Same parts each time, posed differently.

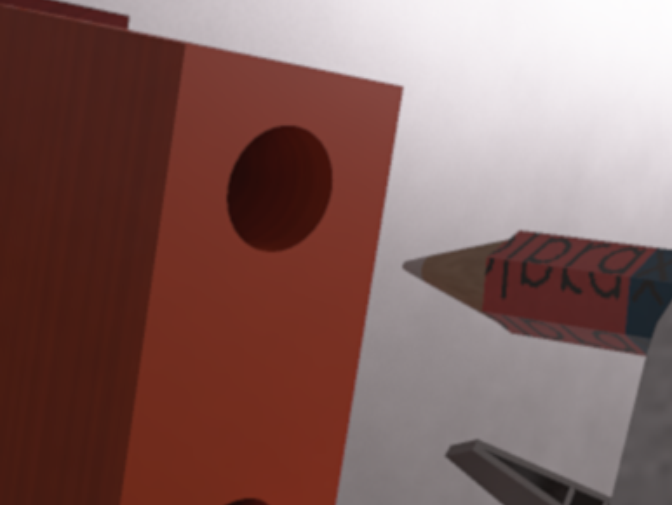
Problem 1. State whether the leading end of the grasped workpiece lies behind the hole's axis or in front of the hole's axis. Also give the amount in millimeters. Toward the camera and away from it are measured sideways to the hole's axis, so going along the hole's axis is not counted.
4 mm in front
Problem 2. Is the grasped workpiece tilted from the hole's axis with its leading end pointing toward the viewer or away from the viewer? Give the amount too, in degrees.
7° away
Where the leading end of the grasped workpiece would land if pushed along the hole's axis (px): [238, 223]

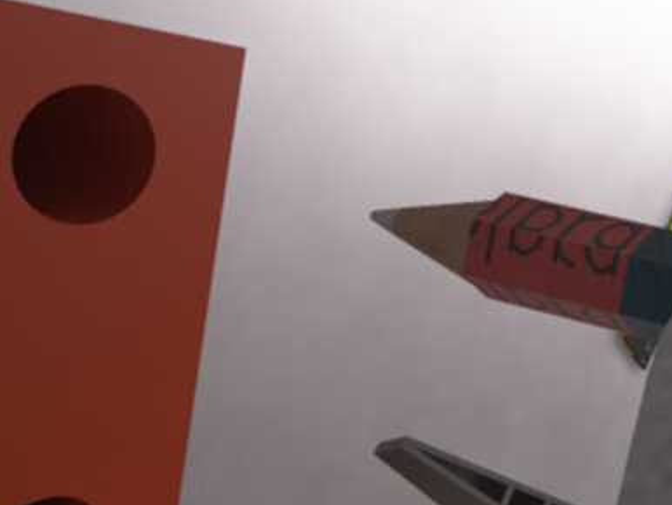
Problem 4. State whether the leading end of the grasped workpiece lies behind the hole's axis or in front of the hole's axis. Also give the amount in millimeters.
2 mm behind
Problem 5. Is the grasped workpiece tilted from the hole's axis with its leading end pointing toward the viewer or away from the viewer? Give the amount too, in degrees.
0°
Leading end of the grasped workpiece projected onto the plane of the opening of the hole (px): [111, 152]

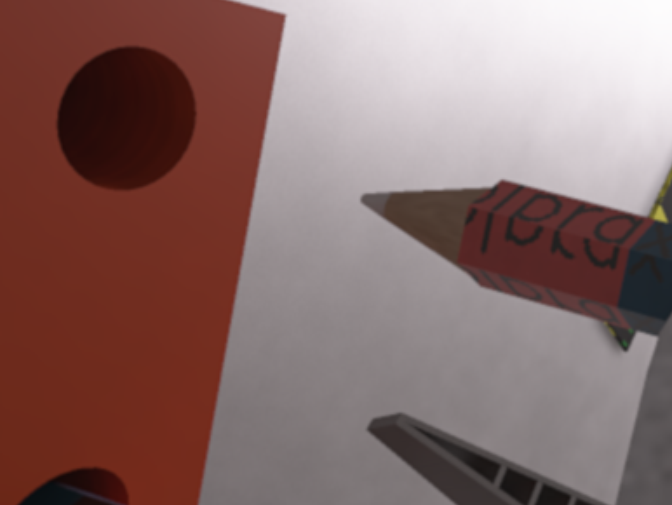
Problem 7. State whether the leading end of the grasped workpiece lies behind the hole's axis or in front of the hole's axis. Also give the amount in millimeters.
1 mm behind
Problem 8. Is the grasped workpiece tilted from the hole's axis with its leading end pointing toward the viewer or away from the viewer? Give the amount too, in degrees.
0°
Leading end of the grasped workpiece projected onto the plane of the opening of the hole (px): [135, 136]

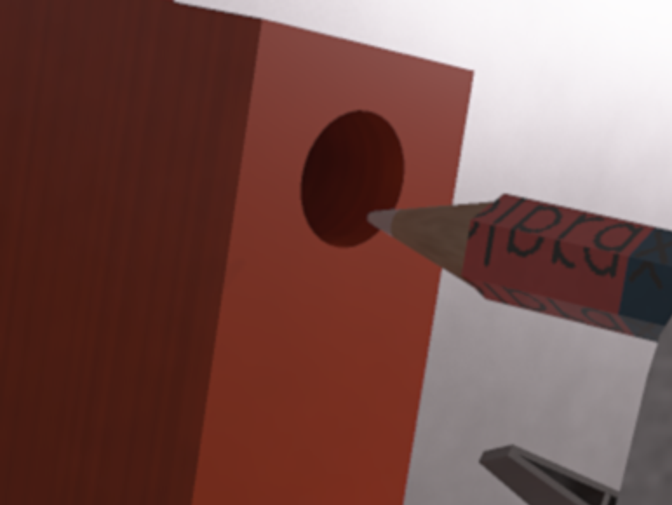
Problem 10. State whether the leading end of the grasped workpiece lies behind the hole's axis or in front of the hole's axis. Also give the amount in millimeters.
4 mm in front
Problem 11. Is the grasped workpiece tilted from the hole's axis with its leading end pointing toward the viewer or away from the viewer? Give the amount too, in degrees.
0°
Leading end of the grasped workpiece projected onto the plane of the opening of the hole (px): [310, 202]

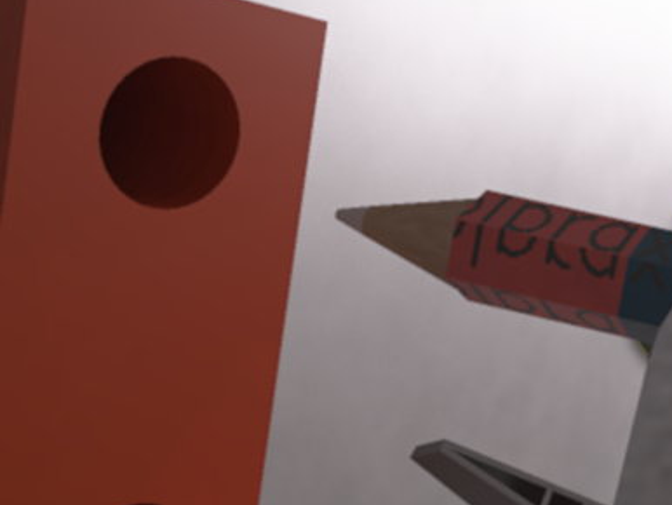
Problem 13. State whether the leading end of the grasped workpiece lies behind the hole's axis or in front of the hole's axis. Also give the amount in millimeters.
1 mm behind
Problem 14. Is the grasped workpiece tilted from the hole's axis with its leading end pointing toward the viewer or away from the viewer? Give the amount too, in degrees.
6° toward
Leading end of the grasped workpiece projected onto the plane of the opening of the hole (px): [175, 177]

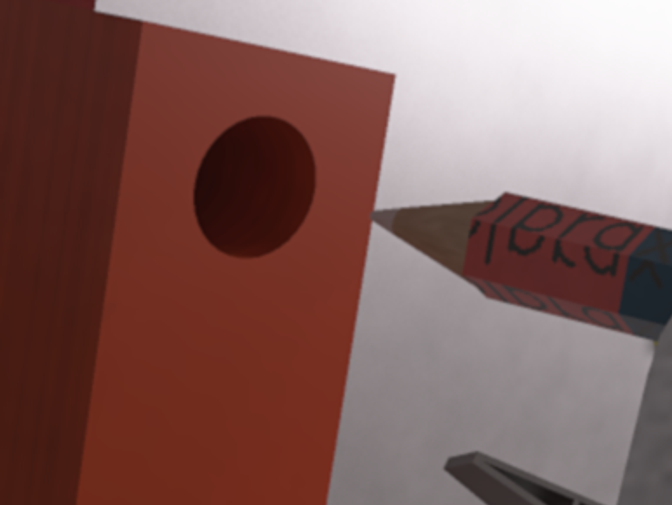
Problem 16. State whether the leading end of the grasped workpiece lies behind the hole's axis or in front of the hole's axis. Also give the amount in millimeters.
0 mm
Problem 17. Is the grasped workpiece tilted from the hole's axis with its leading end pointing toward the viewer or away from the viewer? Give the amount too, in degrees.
0°
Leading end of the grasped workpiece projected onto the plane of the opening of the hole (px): [259, 187]

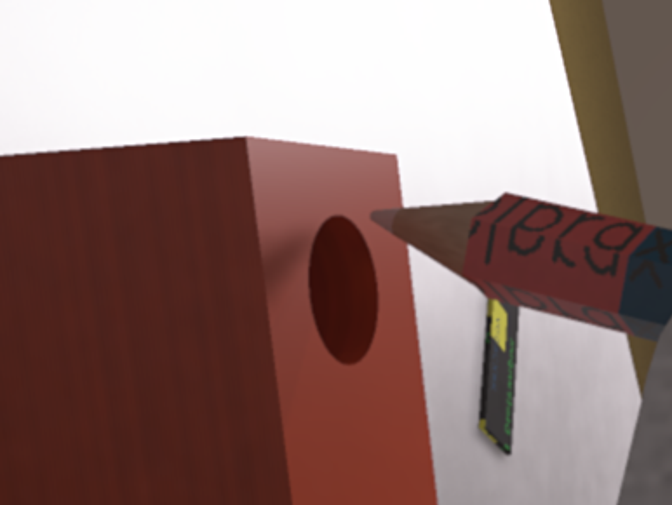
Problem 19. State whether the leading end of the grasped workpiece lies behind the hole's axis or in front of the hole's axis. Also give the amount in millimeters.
0 mm
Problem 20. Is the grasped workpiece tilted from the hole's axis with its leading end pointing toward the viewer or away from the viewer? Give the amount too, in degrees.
18° away
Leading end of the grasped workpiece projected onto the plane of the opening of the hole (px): [340, 218]

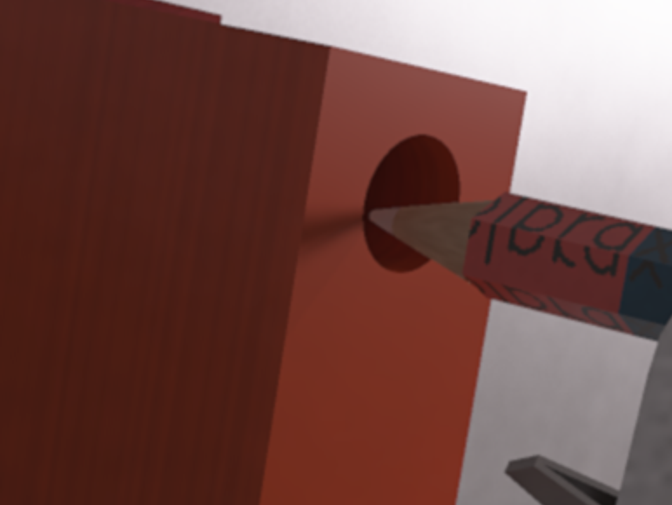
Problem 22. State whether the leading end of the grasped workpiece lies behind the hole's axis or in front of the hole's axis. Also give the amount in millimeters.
5 mm in front
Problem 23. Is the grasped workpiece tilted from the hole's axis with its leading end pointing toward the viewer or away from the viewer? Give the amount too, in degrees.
0°
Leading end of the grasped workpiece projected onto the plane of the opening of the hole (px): [371, 215]
